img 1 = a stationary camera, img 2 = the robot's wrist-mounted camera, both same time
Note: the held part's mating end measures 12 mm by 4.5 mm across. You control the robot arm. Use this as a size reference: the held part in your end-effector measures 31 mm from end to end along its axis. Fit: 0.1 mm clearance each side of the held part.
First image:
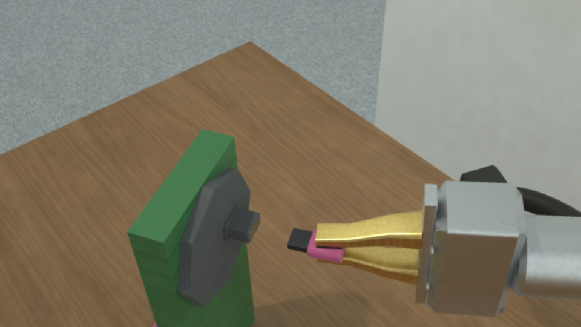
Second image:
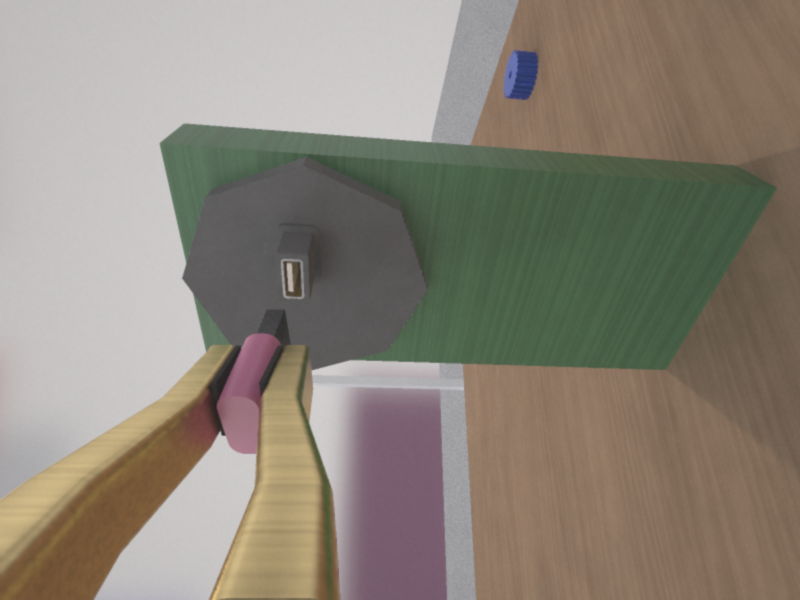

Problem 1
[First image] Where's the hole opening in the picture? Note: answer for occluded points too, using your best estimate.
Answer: (254, 228)

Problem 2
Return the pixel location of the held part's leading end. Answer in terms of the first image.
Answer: (290, 238)

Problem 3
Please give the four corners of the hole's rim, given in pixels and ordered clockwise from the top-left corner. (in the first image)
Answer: (258, 217), (258, 223), (250, 238), (249, 233)

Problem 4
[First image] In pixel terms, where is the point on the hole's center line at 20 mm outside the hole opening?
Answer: (286, 237)

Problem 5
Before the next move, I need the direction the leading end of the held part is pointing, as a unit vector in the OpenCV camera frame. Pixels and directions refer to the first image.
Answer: [-0.95, -0.16, 0.27]

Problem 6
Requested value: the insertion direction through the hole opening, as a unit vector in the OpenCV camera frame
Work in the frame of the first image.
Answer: [-0.93, -0.23, 0.27]

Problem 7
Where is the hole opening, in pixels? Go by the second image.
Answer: (292, 279)

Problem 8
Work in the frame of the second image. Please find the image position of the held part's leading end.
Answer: (279, 328)

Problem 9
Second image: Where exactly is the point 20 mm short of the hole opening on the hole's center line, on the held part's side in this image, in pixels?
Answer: (281, 323)

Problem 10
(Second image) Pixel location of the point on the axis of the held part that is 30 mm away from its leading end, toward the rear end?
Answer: (244, 423)

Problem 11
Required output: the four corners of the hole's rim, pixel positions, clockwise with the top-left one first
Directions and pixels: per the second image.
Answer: (283, 260), (300, 261), (302, 297), (285, 296)

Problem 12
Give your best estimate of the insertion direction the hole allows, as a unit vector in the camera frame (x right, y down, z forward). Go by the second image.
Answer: [-0.05, -0.59, 0.81]

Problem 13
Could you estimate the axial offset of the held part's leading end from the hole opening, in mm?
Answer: 22 mm

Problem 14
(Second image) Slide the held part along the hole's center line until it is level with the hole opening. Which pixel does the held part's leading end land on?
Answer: (292, 279)

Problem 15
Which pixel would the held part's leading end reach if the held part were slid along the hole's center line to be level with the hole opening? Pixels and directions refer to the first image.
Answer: (254, 228)

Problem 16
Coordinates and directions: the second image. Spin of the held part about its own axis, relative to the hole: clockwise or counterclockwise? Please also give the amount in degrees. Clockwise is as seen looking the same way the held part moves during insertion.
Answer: counterclockwise, 5°

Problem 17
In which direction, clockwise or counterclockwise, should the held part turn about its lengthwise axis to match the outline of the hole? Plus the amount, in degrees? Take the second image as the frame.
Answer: clockwise, 5°

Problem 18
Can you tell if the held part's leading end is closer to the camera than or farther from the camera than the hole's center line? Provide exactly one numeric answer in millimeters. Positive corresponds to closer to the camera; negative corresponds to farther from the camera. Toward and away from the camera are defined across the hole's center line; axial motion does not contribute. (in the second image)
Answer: 0

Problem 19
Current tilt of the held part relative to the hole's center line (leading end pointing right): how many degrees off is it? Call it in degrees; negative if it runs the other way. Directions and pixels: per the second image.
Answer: 4

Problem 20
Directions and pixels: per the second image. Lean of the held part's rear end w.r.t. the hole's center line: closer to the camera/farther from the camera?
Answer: closer

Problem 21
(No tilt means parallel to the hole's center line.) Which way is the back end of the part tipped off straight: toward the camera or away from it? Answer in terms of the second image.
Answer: The back end is tipped toward the camera.

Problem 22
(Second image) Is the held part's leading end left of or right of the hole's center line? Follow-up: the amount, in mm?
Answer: 0 mm

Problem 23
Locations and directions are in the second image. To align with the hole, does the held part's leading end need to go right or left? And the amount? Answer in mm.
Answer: 0 mm
